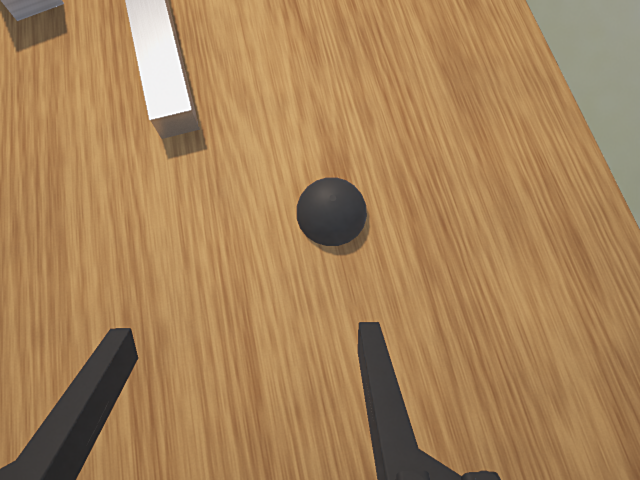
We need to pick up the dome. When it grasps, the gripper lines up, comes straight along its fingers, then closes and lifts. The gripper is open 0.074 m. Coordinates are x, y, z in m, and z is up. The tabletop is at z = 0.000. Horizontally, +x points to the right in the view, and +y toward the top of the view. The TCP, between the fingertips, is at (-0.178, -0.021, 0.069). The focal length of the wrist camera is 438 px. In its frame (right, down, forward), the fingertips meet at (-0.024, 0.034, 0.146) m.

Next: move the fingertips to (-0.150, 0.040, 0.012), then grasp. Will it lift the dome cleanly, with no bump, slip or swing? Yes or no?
No

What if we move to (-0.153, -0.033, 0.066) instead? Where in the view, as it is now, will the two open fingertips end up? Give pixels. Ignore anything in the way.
(208, 381) and (432, 375)
